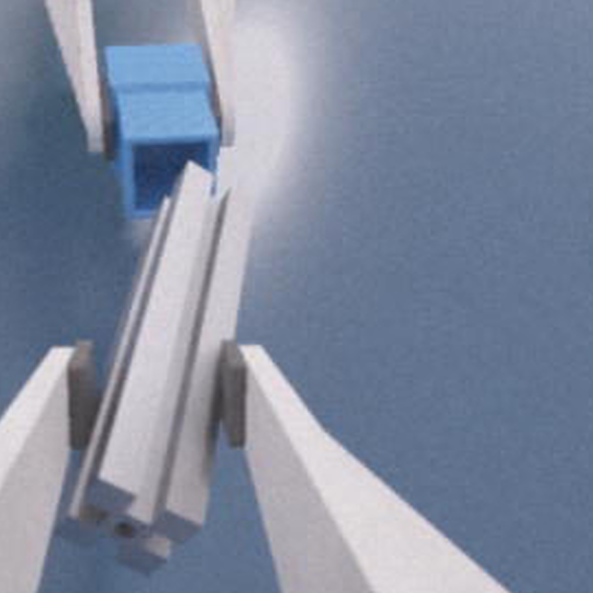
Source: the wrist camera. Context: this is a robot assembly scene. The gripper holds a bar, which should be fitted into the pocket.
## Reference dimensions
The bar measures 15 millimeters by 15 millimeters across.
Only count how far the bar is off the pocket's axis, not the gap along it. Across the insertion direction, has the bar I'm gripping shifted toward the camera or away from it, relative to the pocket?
It has shifted toward the camera.

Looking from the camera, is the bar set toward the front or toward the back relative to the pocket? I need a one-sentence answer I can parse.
It is set toward the front.

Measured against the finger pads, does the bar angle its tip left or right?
right

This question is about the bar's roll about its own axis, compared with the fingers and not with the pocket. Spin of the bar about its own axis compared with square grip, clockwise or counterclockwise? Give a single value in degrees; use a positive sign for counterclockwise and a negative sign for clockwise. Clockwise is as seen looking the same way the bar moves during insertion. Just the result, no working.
-28.6

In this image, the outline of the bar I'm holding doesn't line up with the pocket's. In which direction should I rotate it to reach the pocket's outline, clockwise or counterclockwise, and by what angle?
Counterclockwise, 28.6°.

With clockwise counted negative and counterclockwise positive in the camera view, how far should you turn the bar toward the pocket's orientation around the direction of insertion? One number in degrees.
+28.6°

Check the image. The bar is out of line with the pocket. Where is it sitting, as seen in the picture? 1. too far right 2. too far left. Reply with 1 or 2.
1

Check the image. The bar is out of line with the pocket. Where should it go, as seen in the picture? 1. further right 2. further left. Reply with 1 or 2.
2

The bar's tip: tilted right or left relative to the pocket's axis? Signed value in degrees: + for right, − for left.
15.0

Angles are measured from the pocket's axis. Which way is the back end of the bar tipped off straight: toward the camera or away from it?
The back end is tipped toward the camera.

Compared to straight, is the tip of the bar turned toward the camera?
No

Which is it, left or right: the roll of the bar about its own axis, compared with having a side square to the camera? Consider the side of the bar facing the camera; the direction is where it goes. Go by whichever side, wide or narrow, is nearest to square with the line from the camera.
right
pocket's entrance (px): (171, 178)
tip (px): (203, 208)
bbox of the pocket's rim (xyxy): [133, 142, 209, 212]
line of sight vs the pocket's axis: 30.5°
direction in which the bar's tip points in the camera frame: [0.14, -0.68, 0.72]
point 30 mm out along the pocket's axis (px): (189, 259)
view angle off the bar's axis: 32.4°
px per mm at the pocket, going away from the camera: 4.1
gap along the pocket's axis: 16.5 mm
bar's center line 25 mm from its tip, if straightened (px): (222, 283)
